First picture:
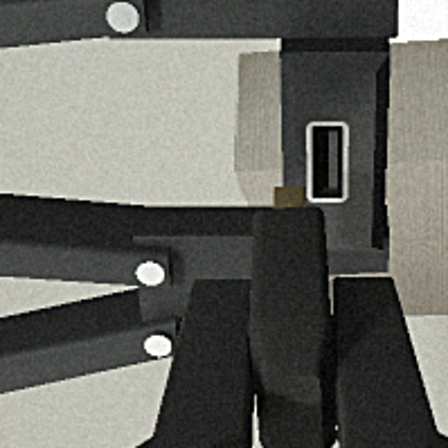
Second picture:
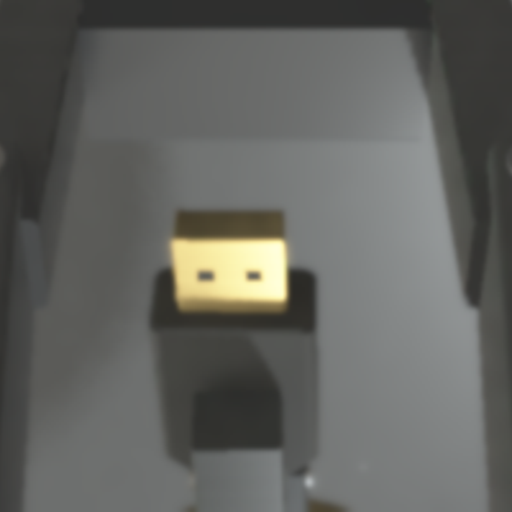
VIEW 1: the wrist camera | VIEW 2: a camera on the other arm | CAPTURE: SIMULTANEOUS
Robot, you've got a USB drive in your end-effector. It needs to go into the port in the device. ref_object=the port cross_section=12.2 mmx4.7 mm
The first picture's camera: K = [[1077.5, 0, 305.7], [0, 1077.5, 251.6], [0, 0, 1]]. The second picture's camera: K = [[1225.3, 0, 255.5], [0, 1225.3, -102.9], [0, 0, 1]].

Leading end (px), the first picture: (291, 222)
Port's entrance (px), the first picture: (327, 162)
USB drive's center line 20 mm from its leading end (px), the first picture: (293, 301)
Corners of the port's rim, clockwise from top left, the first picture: (311, 126), (343, 125), (342, 198), (311, 198)
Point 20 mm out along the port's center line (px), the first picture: (328, 235)
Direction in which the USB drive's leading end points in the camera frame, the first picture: [-0.02, -0.52, 0.85]
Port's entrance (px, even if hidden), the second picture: (257, 109)
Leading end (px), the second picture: (228, 223)
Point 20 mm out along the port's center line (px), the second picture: (257, 241)
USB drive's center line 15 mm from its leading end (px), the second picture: (234, 314)
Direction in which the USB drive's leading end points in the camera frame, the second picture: [-0.03, -0.84, -0.55]
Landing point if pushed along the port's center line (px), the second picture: (227, 142)
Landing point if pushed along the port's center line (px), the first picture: (293, 181)

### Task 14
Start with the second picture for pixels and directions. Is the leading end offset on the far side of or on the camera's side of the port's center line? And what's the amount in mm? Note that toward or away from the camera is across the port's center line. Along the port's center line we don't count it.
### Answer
5.1 mm to the camera's side

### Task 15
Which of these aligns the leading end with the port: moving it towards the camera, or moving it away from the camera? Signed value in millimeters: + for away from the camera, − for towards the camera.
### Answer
+5.1

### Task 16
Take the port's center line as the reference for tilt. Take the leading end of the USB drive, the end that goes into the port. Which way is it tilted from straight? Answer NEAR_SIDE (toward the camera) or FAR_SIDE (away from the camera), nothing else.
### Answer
NEAR_SIDE

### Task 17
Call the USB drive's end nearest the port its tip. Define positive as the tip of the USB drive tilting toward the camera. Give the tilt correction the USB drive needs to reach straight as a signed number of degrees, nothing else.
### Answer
-2

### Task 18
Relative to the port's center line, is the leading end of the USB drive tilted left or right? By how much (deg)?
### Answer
2 deg left

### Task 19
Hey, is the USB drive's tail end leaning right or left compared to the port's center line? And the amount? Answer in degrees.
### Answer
2 deg right

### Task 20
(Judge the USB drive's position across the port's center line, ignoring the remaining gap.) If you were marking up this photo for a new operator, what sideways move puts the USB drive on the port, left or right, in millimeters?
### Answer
Right, 3.2 mm

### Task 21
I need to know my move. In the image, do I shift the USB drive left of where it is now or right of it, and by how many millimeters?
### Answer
Right of it, 3.2 mm
